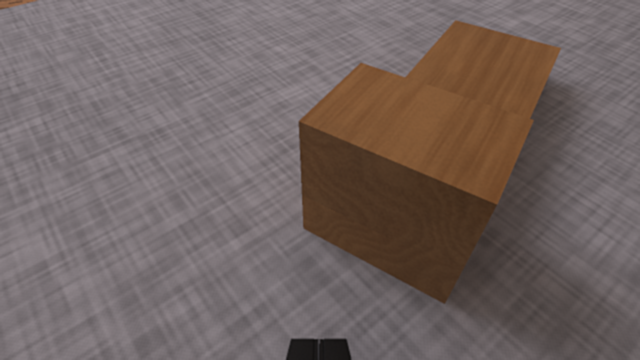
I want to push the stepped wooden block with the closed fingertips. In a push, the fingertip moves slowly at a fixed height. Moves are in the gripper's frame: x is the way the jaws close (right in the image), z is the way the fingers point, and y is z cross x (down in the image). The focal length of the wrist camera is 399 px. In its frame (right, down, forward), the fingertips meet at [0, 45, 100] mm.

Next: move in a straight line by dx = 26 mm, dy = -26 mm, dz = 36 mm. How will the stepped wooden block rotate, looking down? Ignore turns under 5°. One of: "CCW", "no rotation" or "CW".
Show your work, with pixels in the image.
The push goes from [318, 359] to [398, 218].
In the image, it goes mostly up.
The center of mass is at [441, 132]. Projected to the push's height, it's at [436, 151].
The push's line passes through the center of mass.
Pushing up, through the center of mass, slides it with almost no turn.
Answer: no rotation
